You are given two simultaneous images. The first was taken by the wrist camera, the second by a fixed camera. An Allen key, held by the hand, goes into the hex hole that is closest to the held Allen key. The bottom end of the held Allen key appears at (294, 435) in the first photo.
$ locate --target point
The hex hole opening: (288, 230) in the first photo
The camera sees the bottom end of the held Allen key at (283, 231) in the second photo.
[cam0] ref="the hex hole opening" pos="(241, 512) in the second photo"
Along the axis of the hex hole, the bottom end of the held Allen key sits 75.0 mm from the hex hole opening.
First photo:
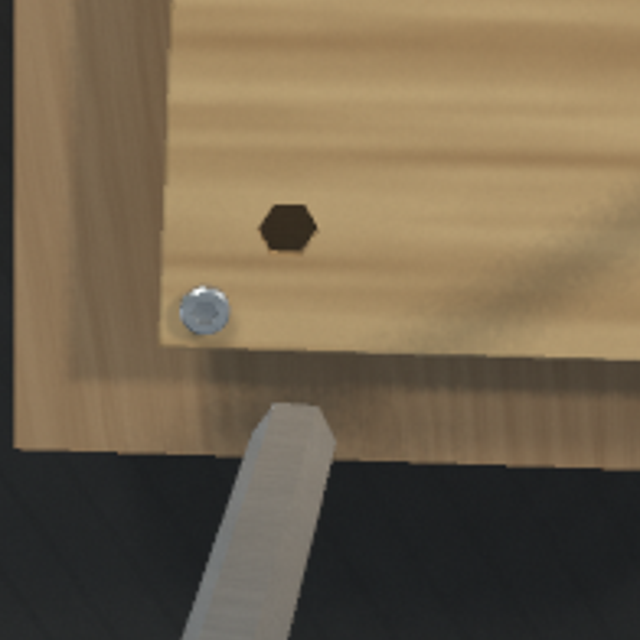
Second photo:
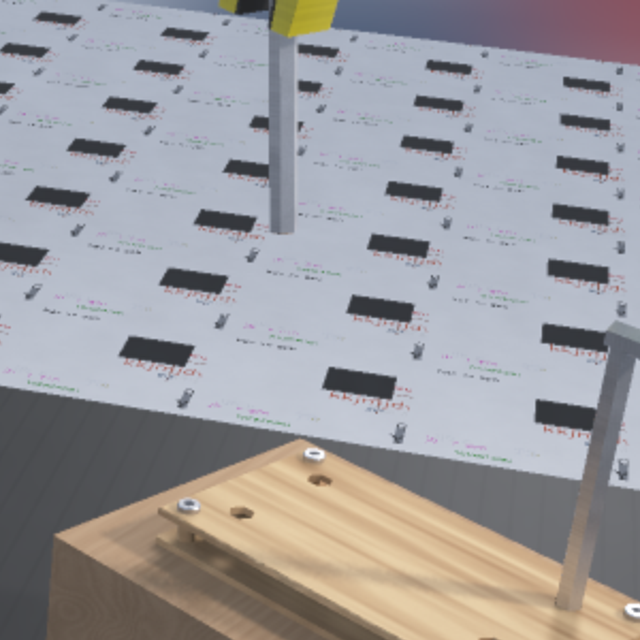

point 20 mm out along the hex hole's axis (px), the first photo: (293, 285)
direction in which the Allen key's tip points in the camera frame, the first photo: [0.26, -0.47, 0.84]
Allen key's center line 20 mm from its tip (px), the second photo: (283, 149)
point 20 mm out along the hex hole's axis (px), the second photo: (249, 443)
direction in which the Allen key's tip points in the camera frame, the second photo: [0.05, 0.92, 0.38]
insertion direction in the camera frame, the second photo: [-0.06, 0.88, 0.47]
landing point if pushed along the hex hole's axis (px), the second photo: (249, 504)
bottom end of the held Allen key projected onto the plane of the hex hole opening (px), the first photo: (273, 186)
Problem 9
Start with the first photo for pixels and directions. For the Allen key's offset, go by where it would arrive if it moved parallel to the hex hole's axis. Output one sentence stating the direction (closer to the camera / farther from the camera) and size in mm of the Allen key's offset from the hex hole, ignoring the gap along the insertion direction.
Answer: The Allen key is 5.6 mm closer to the camera.
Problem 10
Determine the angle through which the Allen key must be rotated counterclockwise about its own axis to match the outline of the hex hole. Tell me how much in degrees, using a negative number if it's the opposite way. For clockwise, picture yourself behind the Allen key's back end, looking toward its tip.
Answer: 1
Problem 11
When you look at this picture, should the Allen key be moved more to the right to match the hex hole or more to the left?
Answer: right
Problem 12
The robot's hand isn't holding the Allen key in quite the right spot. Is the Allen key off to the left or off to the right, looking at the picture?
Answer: It's off to the left.
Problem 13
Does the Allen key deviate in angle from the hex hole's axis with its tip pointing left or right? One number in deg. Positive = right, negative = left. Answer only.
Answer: 8
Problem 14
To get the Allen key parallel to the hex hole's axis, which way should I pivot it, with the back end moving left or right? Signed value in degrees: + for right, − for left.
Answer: 8
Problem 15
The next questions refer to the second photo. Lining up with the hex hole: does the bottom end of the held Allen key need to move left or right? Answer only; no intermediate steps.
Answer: left
